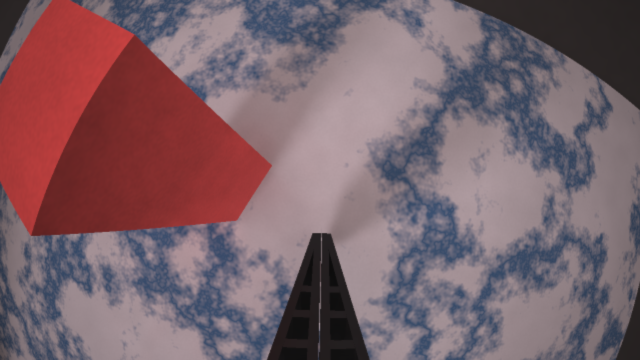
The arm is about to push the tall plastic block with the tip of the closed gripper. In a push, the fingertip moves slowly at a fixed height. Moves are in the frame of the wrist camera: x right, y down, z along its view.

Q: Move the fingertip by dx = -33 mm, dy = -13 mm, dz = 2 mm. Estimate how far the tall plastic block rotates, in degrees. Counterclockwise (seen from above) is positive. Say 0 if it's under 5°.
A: -18

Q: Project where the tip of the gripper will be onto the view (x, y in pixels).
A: (229, 210)

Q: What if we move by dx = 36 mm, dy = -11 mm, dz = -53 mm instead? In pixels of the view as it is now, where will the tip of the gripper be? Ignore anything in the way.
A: (506, 246)

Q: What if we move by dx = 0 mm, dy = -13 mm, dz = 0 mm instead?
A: (321, 209)
